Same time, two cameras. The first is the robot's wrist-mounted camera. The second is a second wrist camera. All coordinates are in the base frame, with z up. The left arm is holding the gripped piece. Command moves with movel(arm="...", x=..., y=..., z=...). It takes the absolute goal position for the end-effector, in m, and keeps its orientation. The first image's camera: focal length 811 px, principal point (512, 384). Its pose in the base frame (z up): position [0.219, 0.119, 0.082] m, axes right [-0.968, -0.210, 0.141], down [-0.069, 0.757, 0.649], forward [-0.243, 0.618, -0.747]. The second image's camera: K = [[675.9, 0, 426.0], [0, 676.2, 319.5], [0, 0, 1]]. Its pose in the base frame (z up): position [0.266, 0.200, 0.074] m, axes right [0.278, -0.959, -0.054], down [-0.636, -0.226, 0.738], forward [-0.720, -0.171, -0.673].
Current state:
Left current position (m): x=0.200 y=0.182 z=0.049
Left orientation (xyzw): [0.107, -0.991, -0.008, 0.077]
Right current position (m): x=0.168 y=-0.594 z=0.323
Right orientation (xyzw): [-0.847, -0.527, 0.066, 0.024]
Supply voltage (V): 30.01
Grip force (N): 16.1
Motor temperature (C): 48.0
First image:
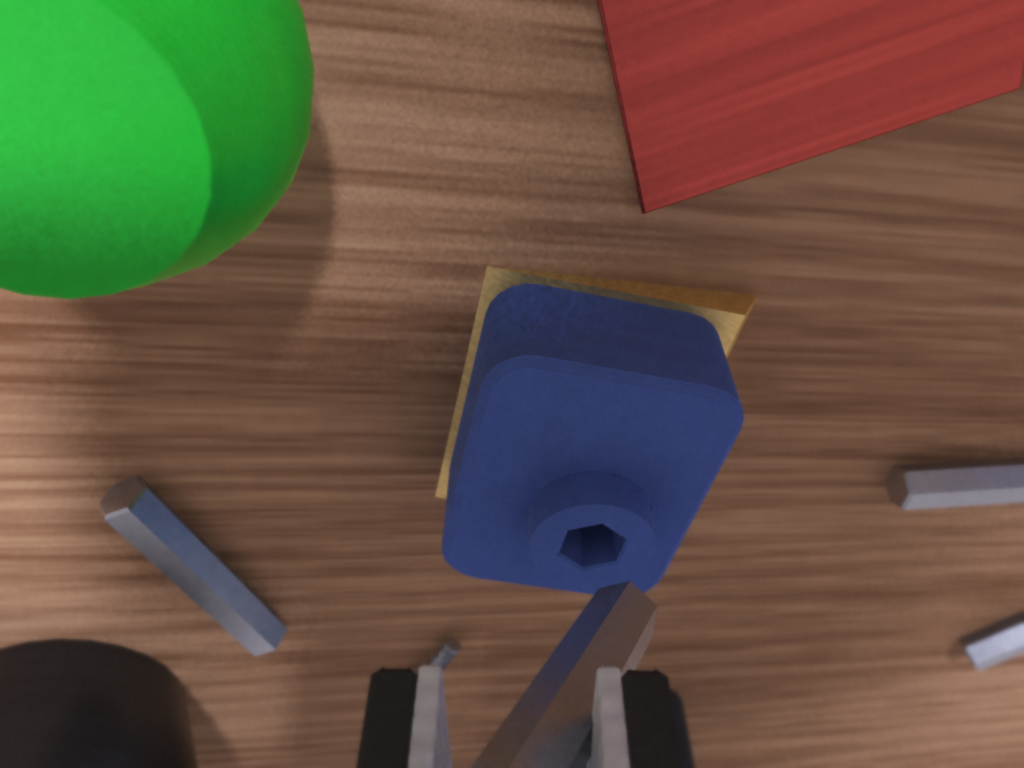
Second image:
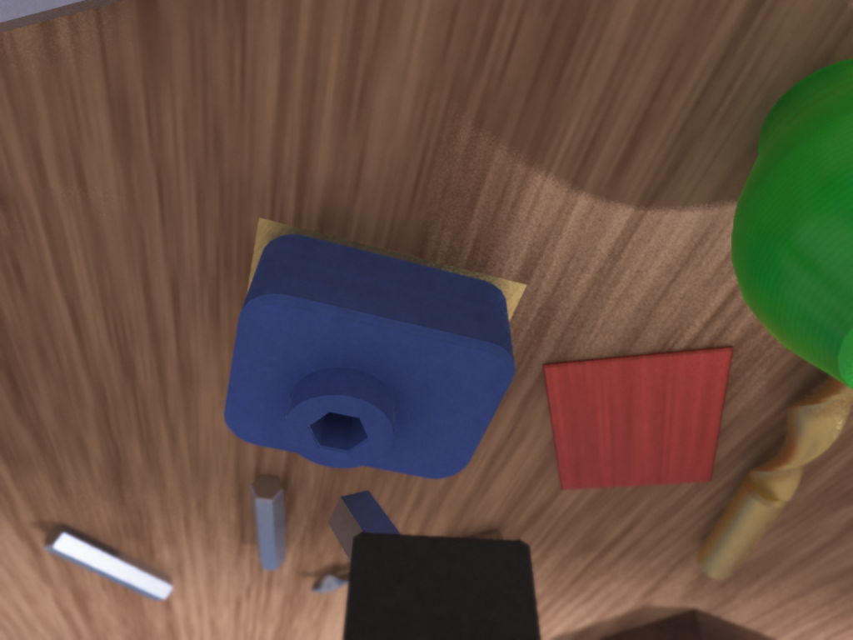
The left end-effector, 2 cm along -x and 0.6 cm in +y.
movel(arm="left", x=0.180, y=0.188, z=0.049)
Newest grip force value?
16.1 N
